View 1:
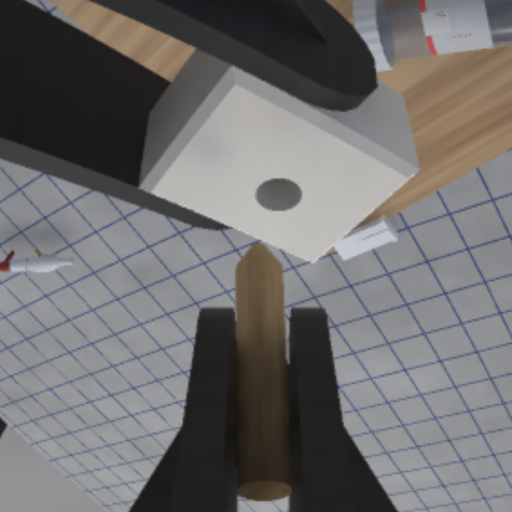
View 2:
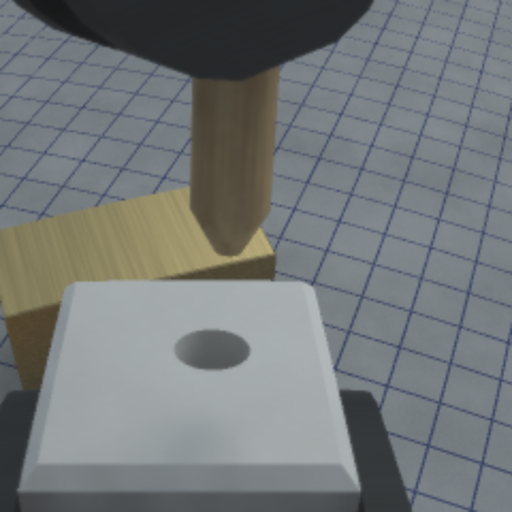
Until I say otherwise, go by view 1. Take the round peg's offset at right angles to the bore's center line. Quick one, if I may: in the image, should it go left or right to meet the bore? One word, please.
right

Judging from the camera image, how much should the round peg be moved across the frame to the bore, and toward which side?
2 mm toward the right

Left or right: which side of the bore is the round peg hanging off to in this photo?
left

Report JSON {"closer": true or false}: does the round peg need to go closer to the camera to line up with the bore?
{"closer": false}

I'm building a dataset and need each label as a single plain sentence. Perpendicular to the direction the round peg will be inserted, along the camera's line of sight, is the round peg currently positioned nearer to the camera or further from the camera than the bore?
It is positioned nearer to the camera.

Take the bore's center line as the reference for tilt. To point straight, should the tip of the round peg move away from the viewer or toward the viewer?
away
